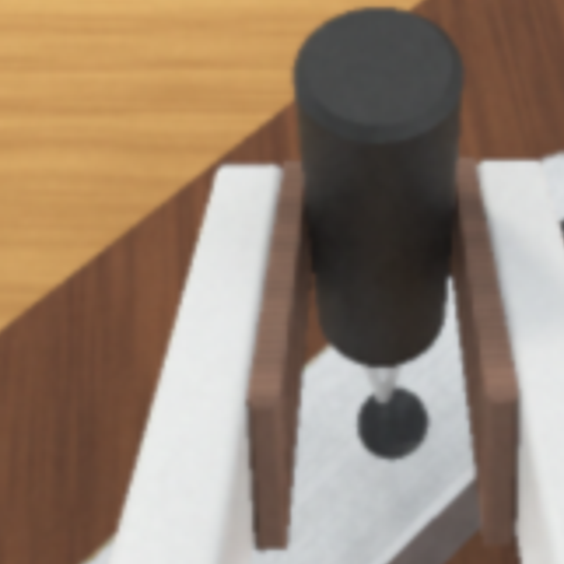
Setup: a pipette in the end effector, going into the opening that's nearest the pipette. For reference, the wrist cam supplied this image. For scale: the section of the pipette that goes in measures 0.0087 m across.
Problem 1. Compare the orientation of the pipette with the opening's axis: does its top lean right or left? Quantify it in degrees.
7.0° right
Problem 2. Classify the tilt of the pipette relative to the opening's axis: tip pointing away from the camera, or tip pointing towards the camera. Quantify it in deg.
1.3° towards
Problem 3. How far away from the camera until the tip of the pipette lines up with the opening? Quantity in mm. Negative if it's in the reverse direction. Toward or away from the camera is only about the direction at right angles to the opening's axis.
0
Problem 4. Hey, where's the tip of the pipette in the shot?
[383, 396]
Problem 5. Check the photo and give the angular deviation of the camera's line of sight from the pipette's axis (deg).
22.7
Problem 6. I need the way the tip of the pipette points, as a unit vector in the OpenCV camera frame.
[0.00, 0.66, 0.75]
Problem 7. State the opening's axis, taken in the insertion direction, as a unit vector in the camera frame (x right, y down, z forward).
[0.10, 0.61, 0.79]
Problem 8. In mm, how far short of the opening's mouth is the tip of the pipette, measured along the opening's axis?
10 mm
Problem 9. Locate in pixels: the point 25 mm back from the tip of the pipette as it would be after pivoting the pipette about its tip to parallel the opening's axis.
[355, 313]
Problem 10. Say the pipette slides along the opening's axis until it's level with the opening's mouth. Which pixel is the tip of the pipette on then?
[392, 424]
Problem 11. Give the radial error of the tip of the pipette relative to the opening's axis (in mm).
0
